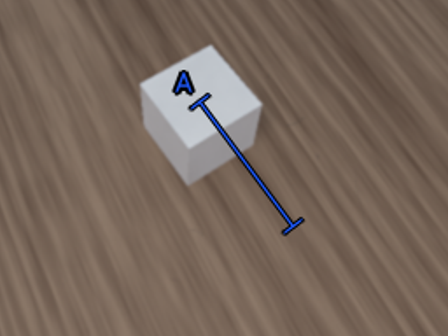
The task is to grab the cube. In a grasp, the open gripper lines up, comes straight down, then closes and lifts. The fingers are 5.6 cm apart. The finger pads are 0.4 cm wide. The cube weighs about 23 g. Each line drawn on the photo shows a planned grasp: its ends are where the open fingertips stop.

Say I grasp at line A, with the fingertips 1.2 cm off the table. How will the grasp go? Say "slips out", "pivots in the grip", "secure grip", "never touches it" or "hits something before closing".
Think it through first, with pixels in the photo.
Open fingertips: (199, 101) and (293, 226)
Way in: a finger hits the cube at (195, 65).
Answer: hits something before closing
